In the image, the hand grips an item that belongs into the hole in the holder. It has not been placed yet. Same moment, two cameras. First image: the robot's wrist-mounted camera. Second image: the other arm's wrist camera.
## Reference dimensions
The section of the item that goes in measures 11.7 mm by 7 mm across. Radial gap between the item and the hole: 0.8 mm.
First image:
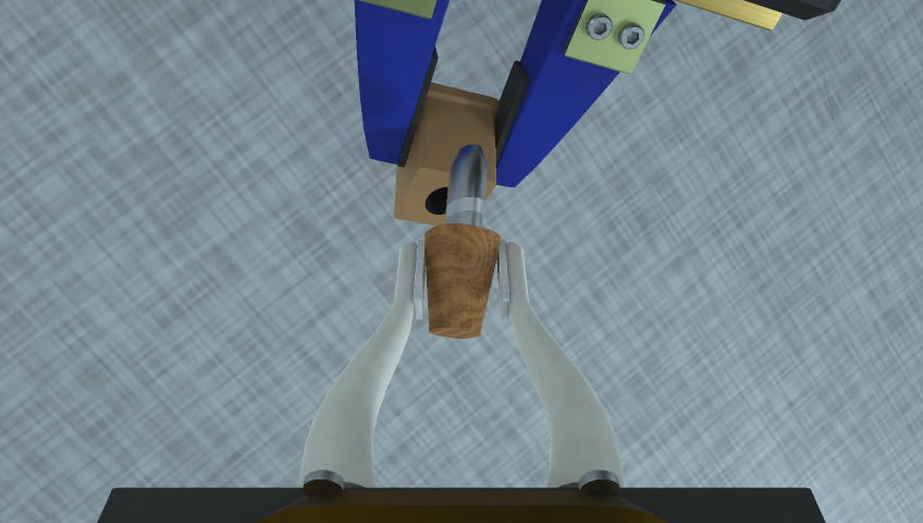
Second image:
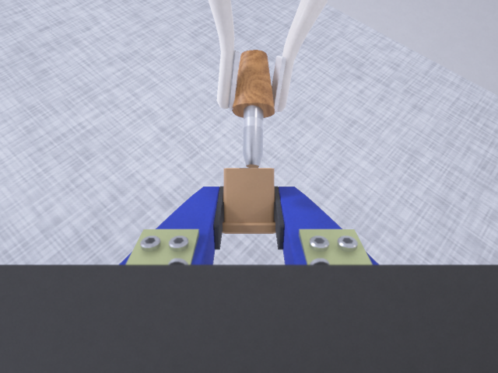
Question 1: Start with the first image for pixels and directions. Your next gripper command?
Tilt the item's rear end 4 degrees to the right and 10 degrees nearer to the camera, pivoting on its tip. Turn it 8 degrees anticlockwise, as seen from its rear end. Move the item 6.1 mm to the left and 21.7 mm further from the camera. Then push it straight in.
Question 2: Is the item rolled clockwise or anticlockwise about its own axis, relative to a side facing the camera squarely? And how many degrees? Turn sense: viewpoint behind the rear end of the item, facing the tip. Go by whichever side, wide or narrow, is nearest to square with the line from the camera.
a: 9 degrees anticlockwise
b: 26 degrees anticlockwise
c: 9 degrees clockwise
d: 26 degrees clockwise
d
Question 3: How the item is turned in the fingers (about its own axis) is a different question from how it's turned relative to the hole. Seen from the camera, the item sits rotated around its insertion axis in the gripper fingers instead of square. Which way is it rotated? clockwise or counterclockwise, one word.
clockwise
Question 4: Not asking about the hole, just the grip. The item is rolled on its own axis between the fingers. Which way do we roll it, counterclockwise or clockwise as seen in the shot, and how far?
Counterclockwise, 27°
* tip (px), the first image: (469, 151)
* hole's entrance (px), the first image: (443, 201)
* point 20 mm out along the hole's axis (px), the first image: (442, 273)
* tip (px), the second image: (252, 166)
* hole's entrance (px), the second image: (248, 168)
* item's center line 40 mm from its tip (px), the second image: (254, 59)
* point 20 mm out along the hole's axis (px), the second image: (248, 120)
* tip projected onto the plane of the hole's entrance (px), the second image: (252, 168)
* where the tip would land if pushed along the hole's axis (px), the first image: (469, 148)
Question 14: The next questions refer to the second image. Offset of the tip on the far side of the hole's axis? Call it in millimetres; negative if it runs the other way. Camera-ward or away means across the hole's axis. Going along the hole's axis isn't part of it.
-22.5
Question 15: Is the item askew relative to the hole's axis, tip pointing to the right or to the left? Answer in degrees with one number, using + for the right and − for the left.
-1
